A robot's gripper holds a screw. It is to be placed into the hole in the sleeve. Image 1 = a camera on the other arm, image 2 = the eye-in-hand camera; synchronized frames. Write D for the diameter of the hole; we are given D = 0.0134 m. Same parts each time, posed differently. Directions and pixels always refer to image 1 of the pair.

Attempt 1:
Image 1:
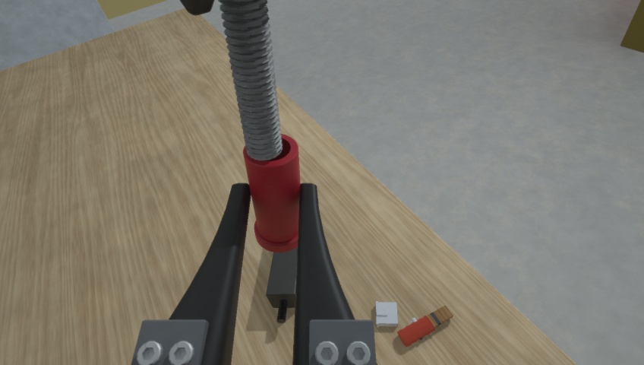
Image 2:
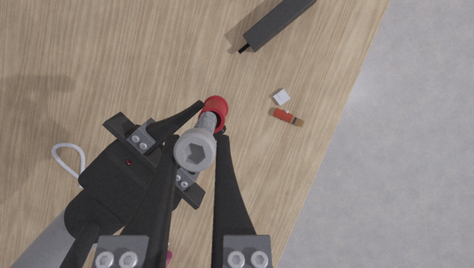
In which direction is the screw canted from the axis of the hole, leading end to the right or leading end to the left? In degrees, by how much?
0°

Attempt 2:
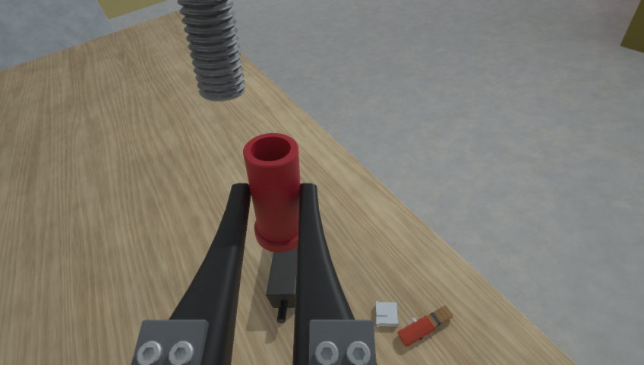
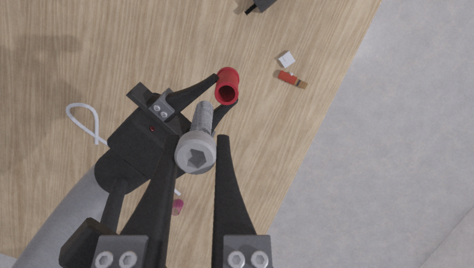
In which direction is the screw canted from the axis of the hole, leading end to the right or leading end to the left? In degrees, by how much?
left, 1°

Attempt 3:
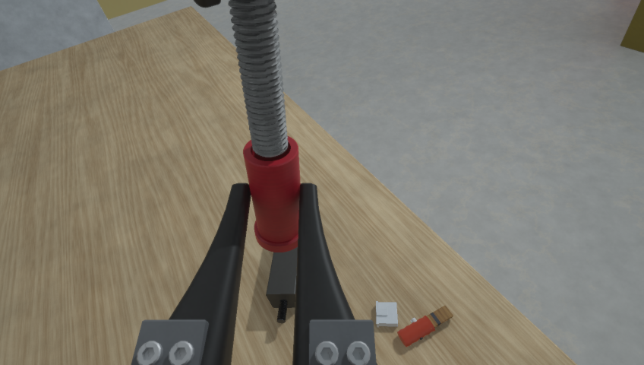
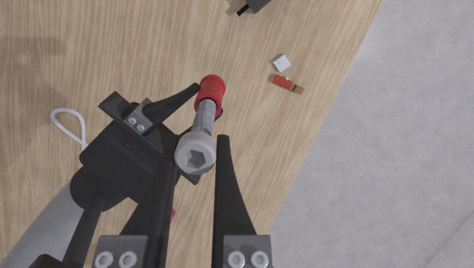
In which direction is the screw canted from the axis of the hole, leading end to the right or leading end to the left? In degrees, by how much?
0°

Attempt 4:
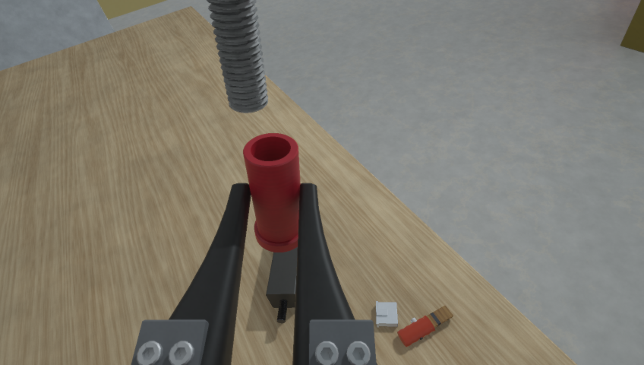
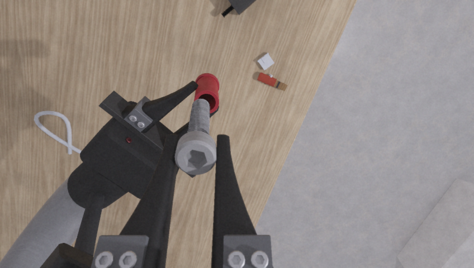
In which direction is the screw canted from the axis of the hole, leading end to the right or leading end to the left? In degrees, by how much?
0°
